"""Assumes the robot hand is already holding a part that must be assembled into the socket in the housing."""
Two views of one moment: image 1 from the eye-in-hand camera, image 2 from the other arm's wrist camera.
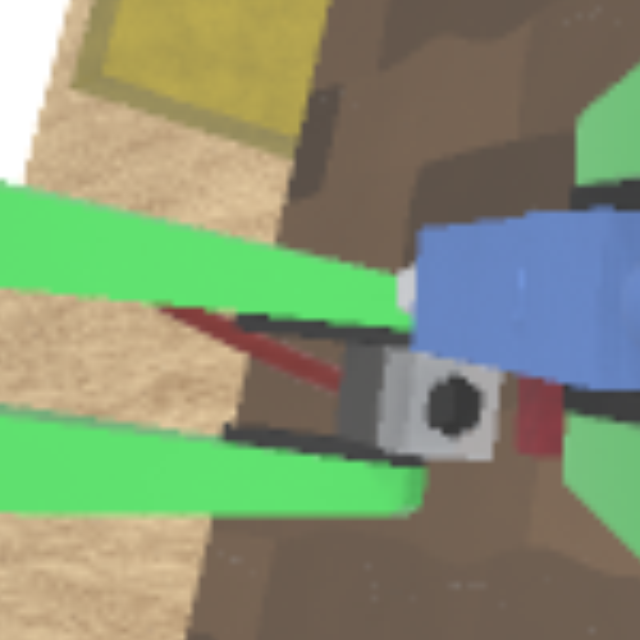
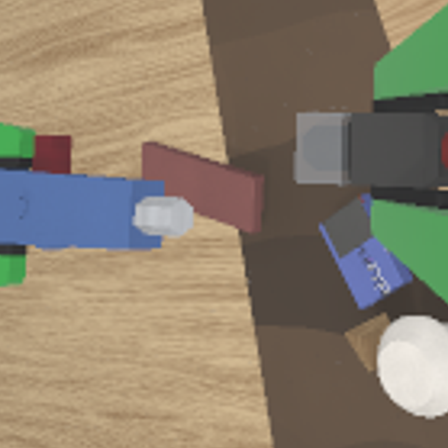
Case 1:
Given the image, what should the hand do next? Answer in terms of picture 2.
Twist the part 2 degrees clockwise, as seen from its rear end. Move the part 11.6 mm toward the top of the picture and 10.7 mm to the far side. Then slide it straight in.
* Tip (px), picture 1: [422, 290]
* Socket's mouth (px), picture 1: [454, 406]
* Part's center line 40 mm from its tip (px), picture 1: [613, 300]
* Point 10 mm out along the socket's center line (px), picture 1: [492, 413]
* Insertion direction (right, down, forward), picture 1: [-0.48, -0.01, 0.88]
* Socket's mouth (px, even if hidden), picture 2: [314, 148]
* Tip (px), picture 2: [182, 217]
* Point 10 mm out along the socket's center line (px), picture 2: [264, 147]
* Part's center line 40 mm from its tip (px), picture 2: [13, 205]
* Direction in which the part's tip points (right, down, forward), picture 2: [0.86, 0.00, -0.51]
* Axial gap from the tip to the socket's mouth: 16.8 mm
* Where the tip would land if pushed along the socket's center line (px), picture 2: [267, 223]
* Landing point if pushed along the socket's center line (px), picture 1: [362, 287]
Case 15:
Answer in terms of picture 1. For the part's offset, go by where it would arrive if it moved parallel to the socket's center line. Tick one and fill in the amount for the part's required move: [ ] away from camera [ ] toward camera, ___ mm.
Away from camera, 11.5 mm
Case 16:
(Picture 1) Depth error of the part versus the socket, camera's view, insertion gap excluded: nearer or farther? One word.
nearer
